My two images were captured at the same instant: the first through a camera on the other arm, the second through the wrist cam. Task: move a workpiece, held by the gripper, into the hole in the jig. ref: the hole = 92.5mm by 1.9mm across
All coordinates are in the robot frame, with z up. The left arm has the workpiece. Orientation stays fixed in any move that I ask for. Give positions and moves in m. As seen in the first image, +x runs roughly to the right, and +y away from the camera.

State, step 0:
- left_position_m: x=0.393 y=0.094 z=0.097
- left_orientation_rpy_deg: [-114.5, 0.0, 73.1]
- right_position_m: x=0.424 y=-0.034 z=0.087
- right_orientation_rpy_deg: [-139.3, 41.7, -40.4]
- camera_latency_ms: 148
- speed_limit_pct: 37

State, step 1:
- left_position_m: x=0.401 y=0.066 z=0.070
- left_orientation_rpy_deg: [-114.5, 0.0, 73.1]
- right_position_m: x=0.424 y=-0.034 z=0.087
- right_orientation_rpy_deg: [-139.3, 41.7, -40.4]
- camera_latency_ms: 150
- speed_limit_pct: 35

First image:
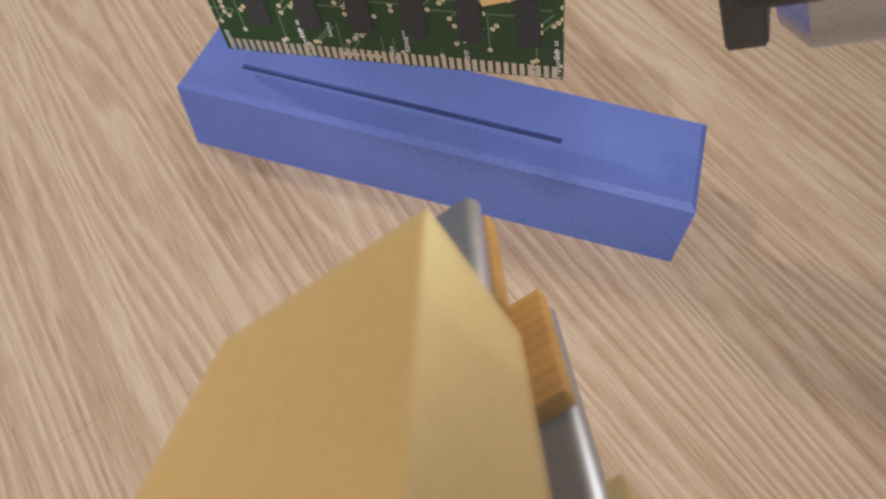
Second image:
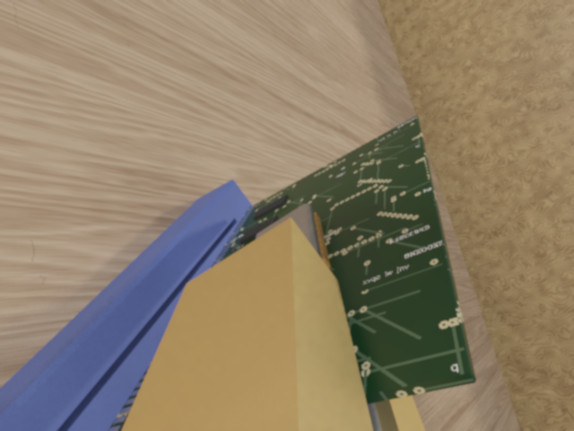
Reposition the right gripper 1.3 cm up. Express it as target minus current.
x=0.000 y=0.000 z=0.013
